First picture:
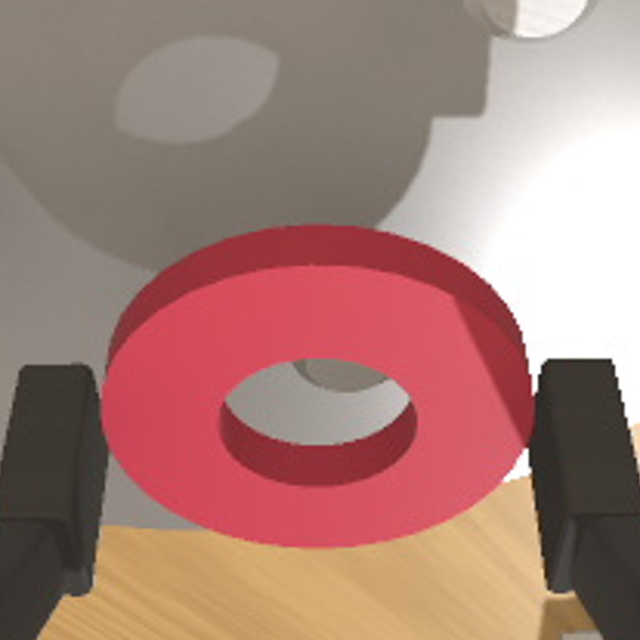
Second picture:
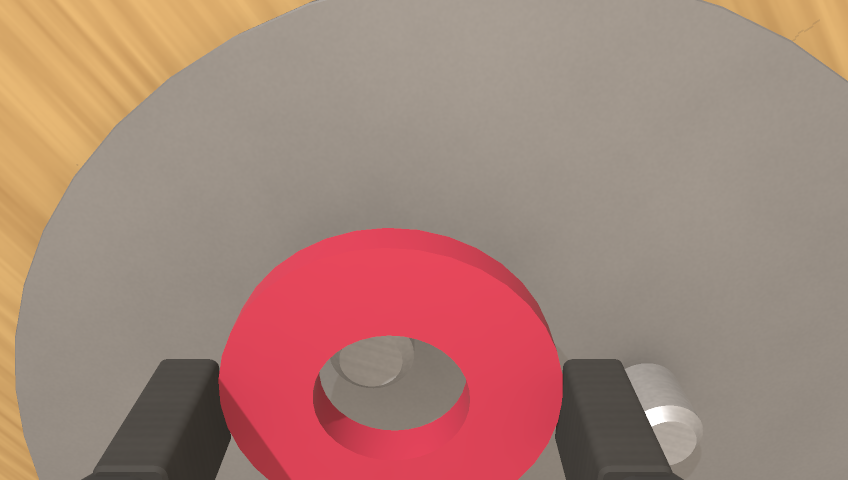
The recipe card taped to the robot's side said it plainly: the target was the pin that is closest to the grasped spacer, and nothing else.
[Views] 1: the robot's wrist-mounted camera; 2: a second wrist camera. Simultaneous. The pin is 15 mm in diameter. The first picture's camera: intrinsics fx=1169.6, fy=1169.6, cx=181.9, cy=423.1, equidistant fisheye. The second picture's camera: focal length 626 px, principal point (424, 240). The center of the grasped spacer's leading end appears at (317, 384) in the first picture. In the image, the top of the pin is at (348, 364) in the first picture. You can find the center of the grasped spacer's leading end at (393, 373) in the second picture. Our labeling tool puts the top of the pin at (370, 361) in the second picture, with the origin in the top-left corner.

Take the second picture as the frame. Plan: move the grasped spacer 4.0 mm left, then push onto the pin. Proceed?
Yes. It's already straight, so go ahead.
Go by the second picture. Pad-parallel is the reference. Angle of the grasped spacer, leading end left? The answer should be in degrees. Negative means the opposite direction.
0.3
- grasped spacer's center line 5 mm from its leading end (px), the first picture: (317, 414)
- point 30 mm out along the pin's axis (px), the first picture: (354, 557)
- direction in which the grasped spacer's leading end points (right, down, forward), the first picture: [0.07, -0.77, 0.64]
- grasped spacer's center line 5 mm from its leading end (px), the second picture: (392, 392)
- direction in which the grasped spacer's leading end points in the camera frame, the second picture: [-0.01, -0.43, 0.90]
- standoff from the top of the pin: 3.4 mm
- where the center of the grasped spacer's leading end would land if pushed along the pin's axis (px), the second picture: (394, 361)
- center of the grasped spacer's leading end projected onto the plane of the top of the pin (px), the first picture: (317, 365)
